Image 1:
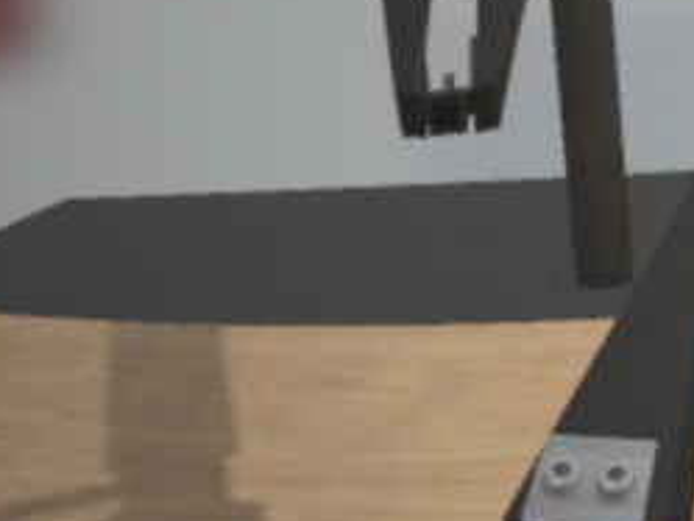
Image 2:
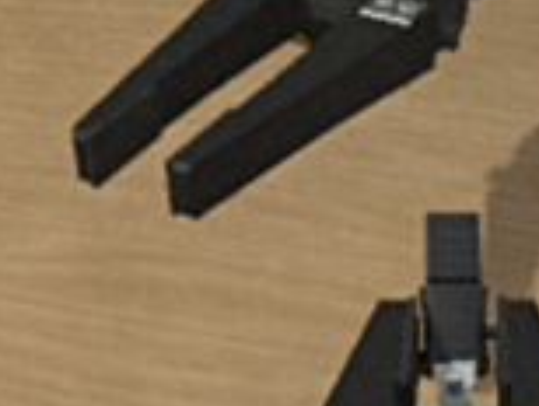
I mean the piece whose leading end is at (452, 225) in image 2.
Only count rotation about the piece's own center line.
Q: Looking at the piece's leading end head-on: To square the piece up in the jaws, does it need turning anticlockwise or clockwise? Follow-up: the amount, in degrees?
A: clockwise, 1°

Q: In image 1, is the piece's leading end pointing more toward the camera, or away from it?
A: toward

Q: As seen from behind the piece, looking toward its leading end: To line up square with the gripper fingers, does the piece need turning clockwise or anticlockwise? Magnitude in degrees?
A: anticlockwise, 1°
